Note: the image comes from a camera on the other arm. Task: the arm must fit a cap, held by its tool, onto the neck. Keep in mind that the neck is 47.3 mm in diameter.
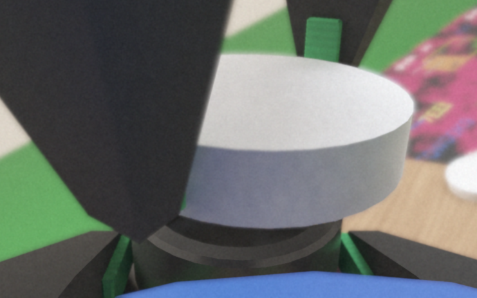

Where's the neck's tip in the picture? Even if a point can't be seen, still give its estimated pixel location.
(235, 189)

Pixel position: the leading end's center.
(251, 142)

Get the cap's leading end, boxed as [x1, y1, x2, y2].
[110, 98, 402, 228]

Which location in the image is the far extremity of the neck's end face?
(237, 145)

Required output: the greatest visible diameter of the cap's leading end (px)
293 px

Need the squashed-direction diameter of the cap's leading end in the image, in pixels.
131 px

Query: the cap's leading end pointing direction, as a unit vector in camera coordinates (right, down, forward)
[0.00, 0.95, 0.32]

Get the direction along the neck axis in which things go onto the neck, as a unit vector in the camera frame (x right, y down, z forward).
[0.00, 0.95, 0.32]

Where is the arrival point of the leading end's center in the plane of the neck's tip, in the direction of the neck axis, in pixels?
(249, 212)

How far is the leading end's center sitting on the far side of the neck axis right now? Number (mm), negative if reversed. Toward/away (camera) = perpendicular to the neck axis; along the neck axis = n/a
-8.6

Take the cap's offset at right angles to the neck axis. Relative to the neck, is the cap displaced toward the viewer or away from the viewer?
Toward the viewer

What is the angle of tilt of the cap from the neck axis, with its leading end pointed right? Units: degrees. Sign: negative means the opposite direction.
0

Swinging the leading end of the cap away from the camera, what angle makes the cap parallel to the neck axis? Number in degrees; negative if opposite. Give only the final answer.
0
